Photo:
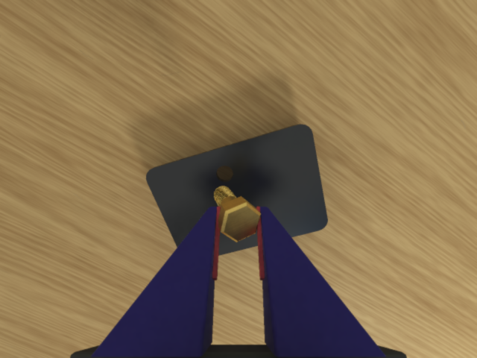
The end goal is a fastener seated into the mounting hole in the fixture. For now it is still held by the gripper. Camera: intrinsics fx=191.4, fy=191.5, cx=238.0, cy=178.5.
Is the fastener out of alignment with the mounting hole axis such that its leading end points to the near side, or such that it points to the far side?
far side
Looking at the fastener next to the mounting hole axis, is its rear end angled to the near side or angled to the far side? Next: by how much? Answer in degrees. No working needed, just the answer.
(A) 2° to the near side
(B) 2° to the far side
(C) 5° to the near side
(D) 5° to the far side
C
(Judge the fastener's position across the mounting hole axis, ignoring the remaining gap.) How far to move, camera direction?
5.0 mm toward the camera.
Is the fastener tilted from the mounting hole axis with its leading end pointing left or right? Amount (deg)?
left, 18°
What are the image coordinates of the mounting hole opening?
(224, 173)
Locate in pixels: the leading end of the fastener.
(222, 193)
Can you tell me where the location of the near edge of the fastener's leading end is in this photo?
(223, 185)
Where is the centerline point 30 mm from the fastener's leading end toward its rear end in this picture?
(239, 219)
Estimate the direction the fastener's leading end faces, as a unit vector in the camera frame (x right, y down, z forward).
[-0.32, -0.28, 0.91]
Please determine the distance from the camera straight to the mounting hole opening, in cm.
12.7 cm
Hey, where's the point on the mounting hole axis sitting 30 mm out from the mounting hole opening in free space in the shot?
(220, 190)
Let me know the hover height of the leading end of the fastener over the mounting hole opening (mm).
22.4 mm
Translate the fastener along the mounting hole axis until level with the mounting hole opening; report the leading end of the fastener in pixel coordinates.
(224, 181)
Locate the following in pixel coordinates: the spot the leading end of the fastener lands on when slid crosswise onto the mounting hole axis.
(221, 185)
